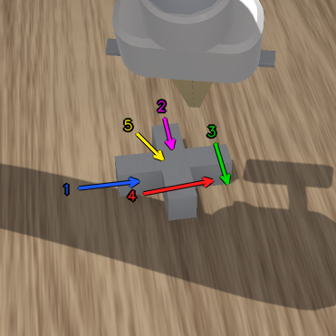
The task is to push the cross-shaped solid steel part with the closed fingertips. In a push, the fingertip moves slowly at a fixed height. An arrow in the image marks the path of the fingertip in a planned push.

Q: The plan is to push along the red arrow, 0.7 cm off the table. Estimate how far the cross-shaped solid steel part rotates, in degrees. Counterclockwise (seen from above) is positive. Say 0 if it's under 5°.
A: 46
